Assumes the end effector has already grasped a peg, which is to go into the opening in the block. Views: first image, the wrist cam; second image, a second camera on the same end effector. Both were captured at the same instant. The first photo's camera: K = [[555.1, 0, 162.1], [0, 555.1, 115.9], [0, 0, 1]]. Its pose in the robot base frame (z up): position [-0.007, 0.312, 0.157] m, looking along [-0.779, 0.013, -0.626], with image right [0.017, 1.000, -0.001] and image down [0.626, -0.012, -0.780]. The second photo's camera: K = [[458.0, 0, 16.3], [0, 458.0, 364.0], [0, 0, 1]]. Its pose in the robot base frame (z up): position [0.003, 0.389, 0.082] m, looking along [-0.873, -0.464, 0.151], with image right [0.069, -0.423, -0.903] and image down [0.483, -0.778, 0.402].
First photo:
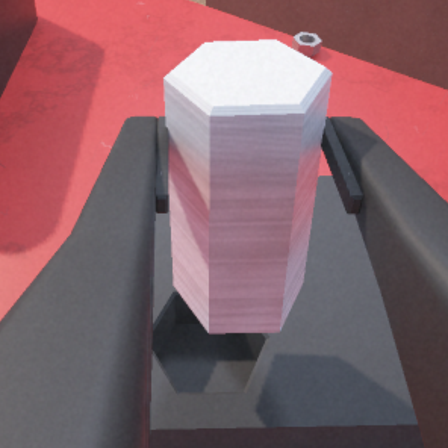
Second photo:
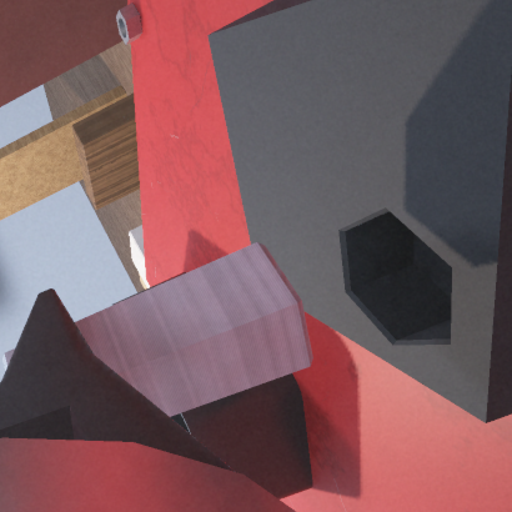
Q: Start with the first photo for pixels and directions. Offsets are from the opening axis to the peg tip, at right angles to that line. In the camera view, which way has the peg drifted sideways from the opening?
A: To the right
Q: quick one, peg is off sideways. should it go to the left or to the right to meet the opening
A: to the left
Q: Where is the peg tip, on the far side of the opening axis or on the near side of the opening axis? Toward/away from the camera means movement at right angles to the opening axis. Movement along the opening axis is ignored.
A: Far side
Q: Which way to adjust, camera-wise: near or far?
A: Near.
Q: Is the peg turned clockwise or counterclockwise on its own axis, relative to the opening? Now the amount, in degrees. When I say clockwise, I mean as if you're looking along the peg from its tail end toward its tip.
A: 2° clockwise
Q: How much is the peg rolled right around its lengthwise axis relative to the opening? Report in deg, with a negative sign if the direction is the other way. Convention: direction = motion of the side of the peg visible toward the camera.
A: -2
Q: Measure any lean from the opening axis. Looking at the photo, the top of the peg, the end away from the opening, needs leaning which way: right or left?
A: right
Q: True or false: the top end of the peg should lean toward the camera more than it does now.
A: True
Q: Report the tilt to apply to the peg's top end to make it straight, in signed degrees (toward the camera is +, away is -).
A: +5°
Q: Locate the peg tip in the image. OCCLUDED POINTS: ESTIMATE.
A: (237, 287)
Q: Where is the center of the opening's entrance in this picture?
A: (207, 338)
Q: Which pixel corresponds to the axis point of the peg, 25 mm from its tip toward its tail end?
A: (241, 209)
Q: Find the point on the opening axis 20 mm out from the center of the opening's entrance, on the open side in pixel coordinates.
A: (211, 294)
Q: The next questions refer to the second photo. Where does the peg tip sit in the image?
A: (278, 302)
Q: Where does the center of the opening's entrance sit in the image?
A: (389, 282)
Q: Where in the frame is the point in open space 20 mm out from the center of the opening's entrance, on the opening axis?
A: (295, 321)
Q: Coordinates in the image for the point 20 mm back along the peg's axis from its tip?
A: (185, 339)
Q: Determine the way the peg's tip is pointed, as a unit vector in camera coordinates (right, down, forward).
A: [0.89, -0.38, -0.26]
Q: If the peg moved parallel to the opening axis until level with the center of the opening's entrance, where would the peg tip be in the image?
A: (388, 255)
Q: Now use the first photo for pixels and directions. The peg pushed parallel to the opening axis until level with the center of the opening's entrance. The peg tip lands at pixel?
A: (230, 338)
